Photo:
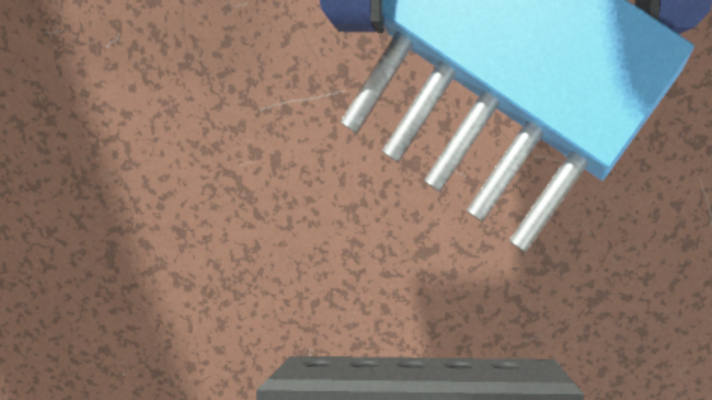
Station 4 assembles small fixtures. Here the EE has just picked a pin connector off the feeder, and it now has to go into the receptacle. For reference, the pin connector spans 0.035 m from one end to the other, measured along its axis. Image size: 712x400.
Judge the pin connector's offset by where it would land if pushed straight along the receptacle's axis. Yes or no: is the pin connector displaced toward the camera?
Yes
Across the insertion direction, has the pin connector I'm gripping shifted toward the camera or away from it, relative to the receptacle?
It has shifted toward the camera.
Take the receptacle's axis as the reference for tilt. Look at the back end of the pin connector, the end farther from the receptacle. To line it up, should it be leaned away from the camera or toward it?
Toward it
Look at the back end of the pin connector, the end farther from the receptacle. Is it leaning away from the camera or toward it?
Away
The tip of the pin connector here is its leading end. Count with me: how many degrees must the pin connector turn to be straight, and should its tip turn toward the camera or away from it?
3 degrees, away from the camera.
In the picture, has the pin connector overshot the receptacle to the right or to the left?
It has overshot to the right.
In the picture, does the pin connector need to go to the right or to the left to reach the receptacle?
It needs to go to the left.
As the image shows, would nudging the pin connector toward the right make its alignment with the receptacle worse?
Yes
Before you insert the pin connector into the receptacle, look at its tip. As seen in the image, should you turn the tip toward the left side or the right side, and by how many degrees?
The right side, 34 degrees
